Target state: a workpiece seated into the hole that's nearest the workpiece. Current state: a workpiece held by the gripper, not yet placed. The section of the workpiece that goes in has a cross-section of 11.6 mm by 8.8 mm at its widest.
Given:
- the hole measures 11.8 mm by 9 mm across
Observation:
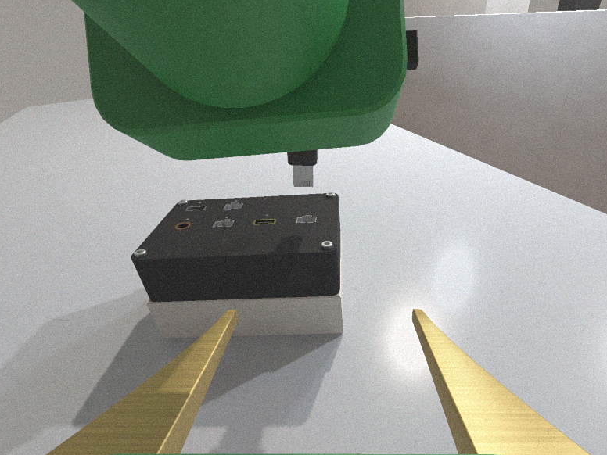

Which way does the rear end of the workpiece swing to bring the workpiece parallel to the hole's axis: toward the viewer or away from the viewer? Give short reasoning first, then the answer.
Leading end at (303, 184)
20 mm back along its center line: (302, 152)
If it were straight, that would be at (299, 150)
The difference has a component of 1.4 px toward the viewer
At about 0.55 px/mm, that's 1.4 / 0.55 = 2.5 mm
Its rear end leans asin(2.5 / 20) = 7° that way, so its leading end points away from the viewer
Answer: Away

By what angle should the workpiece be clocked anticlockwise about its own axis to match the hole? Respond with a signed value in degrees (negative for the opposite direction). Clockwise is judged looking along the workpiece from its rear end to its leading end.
-1

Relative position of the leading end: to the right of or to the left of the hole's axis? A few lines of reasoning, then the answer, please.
Leading end at (303, 184), hole at (306, 219)
Gap along the axis ≈ 23.7 mm
Pushed straight in, it lands at (308, 219)
Its miss has a component of 1.6 px to the right
Scale that way ≈ 1.58 px/mm
Offset = 1.6 / 1.58 = 1.0 mm
Answer: Right
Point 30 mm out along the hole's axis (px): (300, 174)
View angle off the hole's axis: 63°
